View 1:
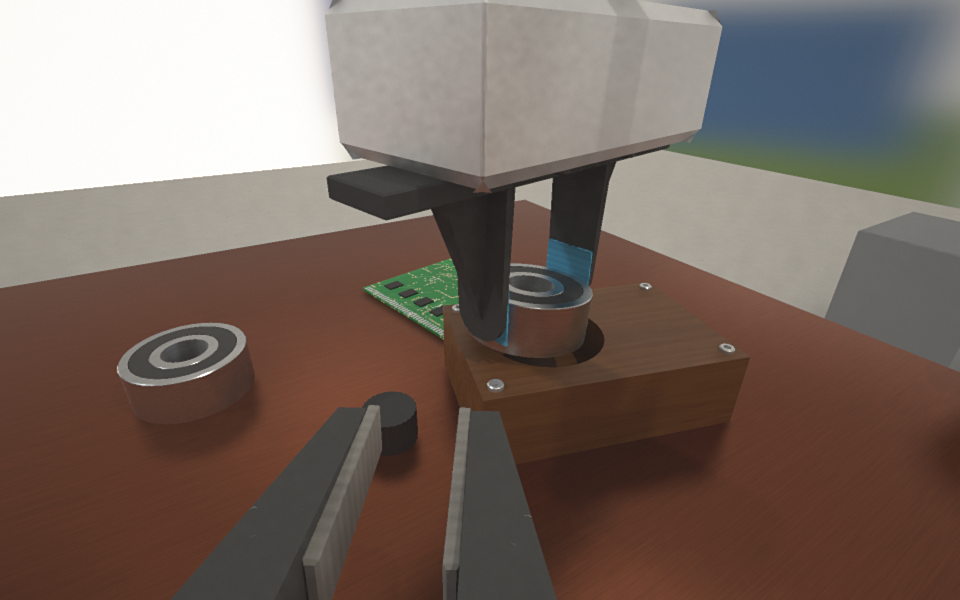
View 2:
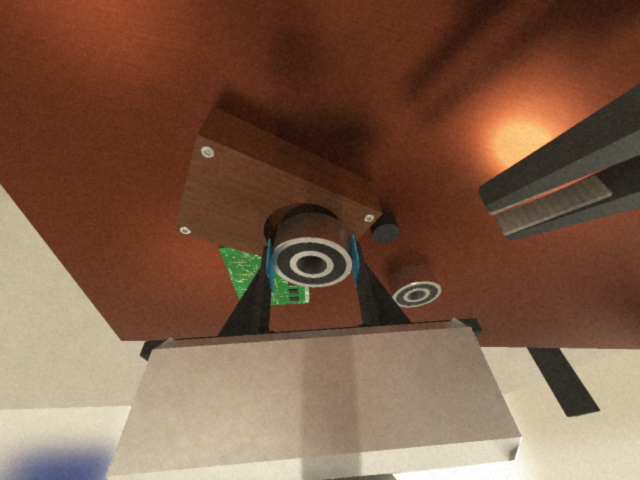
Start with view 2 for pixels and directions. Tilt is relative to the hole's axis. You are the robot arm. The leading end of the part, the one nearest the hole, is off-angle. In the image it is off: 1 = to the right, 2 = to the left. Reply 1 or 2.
1
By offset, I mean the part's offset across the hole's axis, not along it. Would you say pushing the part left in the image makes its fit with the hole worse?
No
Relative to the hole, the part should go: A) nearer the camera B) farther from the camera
A
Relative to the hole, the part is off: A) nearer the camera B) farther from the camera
B
